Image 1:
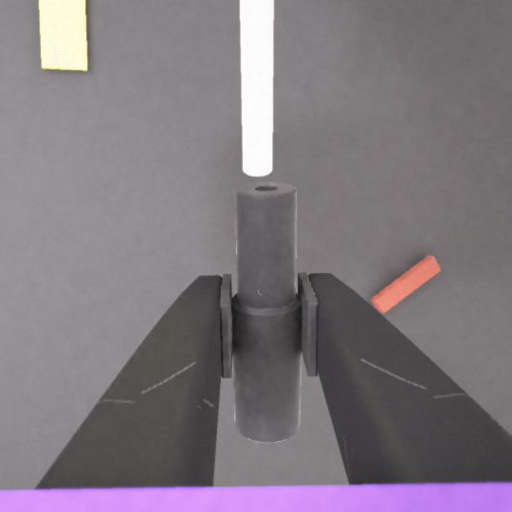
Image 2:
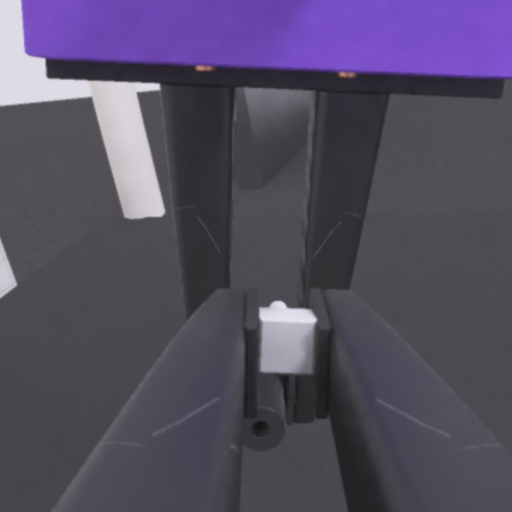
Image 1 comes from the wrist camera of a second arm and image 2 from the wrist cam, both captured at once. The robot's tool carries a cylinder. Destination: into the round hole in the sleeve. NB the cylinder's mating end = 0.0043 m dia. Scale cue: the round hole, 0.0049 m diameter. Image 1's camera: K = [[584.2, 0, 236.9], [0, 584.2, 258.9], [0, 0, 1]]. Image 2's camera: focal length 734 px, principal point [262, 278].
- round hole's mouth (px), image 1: [265, 188]
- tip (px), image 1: [257, 171]
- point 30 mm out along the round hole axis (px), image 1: [264, 39]
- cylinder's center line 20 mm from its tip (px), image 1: [256, 28]
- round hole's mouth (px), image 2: [260, 429]
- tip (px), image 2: [278, 309]
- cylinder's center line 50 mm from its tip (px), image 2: [287, 346]
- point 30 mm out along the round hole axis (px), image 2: [260, 490]
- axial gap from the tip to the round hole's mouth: 11.2 mm
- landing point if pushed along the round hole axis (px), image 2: [277, 296]
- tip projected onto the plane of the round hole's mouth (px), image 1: [258, 243]
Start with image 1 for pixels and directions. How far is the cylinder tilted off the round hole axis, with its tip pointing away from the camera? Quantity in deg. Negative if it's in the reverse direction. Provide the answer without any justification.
+11
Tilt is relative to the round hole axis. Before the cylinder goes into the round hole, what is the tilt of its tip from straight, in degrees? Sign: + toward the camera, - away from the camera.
-11°
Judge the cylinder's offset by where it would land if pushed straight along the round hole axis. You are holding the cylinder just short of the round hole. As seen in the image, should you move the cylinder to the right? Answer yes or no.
Yes
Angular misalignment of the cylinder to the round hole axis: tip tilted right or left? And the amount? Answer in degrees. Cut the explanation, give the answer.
0 deg
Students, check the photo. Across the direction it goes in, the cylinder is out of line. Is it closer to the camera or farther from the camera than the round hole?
Closer
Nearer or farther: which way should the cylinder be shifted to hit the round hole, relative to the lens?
Farther
